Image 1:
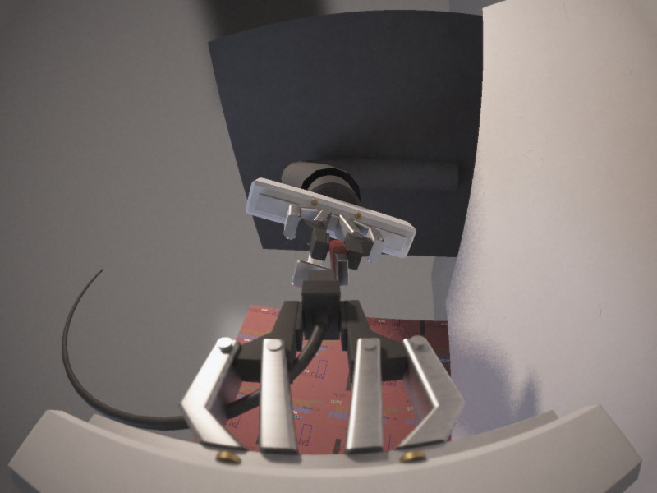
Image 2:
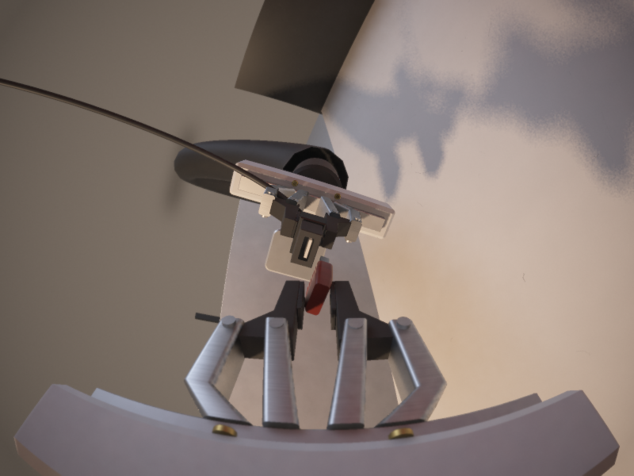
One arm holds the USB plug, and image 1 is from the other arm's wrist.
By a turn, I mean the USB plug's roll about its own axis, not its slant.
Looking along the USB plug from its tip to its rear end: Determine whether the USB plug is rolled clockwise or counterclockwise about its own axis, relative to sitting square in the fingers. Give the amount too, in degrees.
20° counterclockwise
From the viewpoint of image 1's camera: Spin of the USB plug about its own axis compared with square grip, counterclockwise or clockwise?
counterclockwise
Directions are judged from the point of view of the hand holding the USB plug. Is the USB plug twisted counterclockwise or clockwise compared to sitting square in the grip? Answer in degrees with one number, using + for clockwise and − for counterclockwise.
20
